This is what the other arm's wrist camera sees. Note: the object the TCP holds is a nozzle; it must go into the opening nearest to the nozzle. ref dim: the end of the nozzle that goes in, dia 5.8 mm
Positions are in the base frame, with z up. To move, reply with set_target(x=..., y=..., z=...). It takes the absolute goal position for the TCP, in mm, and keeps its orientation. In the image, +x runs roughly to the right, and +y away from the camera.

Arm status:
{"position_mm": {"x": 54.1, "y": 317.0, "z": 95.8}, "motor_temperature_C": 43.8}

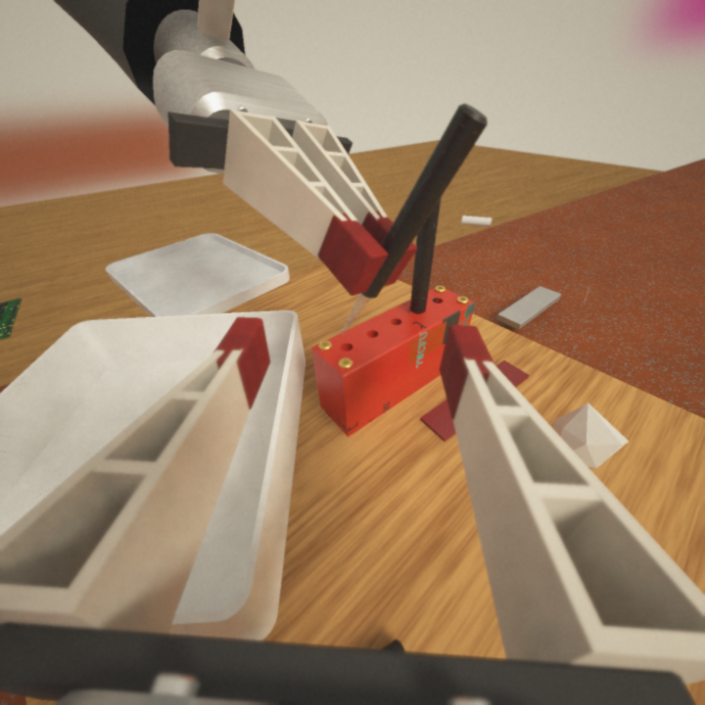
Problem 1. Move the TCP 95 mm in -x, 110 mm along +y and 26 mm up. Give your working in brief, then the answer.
Now at {"x": 54.1, "y": 317.0, "z": 95.8}
Move by {"x": -95.0, "y": 110.0, "z": 26.0}
x: 54.1 - 95.0 = -40.9
y: 317.0 + 110.0 = 427.0
z: 95.8 + 26.0 = 121.8
=> set_target(x=-40.9, y=427.0, z=121.8)
